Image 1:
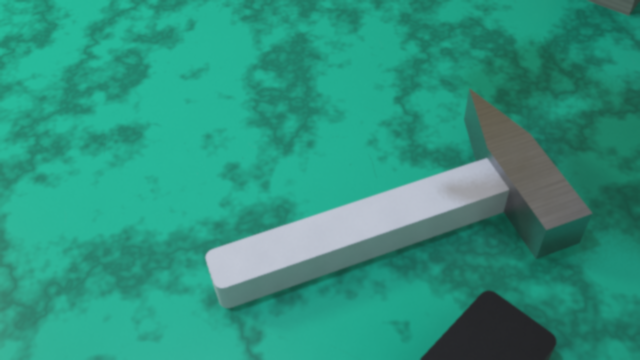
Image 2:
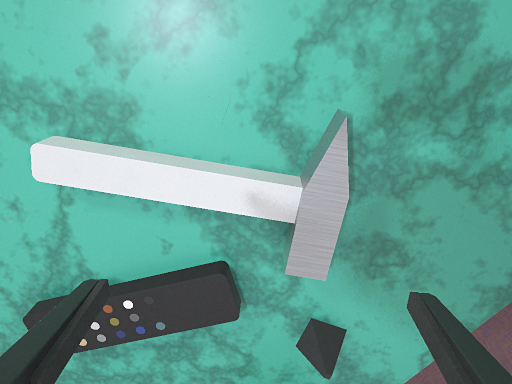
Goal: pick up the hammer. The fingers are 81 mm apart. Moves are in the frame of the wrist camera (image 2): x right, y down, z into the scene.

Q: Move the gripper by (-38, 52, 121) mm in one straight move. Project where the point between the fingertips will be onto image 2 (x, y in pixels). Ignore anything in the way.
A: (193, 324)

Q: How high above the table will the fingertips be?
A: 57 mm

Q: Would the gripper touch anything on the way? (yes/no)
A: no
